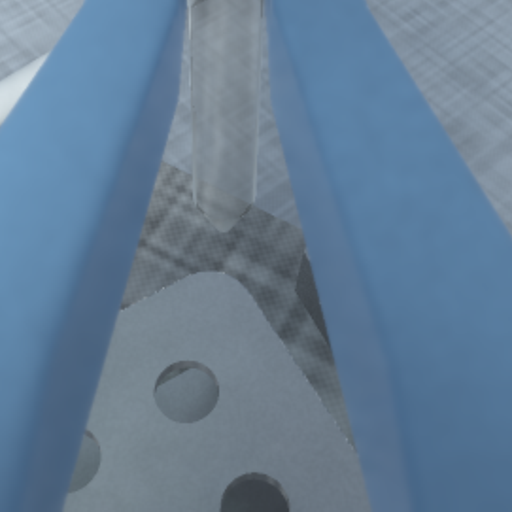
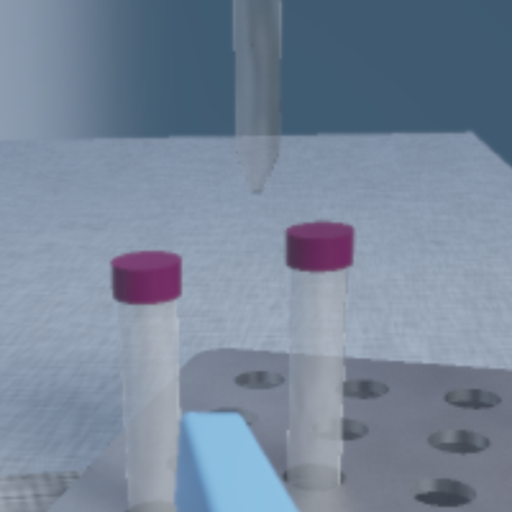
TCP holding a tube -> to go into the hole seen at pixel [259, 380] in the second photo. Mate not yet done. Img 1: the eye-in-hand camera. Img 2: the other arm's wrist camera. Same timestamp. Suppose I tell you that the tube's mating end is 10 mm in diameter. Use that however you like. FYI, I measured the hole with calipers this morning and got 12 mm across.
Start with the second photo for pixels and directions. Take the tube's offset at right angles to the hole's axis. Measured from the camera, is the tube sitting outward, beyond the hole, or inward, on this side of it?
Outward
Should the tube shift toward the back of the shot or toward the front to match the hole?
Toward the front
